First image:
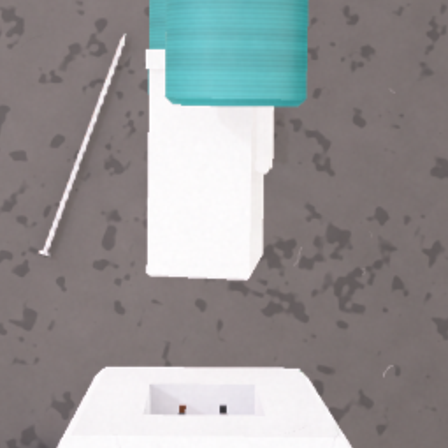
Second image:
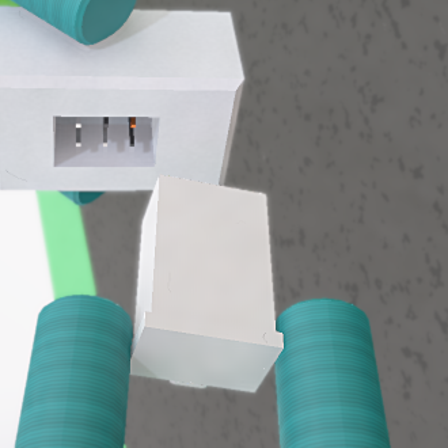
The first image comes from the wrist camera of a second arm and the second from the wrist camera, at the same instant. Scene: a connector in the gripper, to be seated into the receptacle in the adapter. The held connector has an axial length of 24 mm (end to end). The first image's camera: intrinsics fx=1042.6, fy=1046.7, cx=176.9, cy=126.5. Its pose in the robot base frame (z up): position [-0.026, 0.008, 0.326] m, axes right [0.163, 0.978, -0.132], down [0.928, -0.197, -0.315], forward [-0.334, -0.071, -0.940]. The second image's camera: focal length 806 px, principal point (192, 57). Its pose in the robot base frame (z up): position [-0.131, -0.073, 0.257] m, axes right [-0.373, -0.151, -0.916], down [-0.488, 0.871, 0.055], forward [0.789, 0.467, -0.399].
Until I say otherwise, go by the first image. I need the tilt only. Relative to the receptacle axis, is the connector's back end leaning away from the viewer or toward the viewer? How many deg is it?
6° toward
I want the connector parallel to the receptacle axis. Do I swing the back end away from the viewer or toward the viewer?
away
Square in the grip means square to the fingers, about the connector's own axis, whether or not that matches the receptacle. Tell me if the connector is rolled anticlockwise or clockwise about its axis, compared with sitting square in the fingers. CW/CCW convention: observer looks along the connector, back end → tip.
clockwise
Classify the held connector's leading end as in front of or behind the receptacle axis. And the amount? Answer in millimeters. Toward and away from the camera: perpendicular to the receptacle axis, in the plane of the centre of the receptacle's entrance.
14 mm behind
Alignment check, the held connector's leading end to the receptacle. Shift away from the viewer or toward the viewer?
toward
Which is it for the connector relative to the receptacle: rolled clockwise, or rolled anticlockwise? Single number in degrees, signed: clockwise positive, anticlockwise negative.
+9
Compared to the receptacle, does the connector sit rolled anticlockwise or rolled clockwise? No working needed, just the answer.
clockwise
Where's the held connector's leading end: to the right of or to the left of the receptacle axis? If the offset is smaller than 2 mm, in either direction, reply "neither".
neither
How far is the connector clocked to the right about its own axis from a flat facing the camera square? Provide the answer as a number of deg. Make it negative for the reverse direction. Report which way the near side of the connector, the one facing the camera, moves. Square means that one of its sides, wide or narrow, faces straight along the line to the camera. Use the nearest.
-8
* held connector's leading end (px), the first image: (208, 265)
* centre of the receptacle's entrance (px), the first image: (203, 398)
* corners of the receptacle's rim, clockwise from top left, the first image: (150, 383), (255, 384), (265, 415), (142, 414)
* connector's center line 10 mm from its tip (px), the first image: (209, 177)
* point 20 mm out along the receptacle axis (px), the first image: (204, 194)
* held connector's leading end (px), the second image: (203, 206)
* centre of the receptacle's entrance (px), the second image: (105, 142)
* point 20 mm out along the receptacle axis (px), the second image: (107, 250)
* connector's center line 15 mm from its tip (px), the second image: (202, 297)
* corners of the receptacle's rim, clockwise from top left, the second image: (53, 116), (160, 117), (154, 167), (53, 167)
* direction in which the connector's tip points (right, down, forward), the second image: [0.01, -0.65, 0.76]
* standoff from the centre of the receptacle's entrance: 12 mm
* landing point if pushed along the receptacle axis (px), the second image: (195, 145)
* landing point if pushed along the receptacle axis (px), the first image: (207, 374)
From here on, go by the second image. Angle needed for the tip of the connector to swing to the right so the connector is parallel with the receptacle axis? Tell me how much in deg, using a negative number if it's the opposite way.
-6
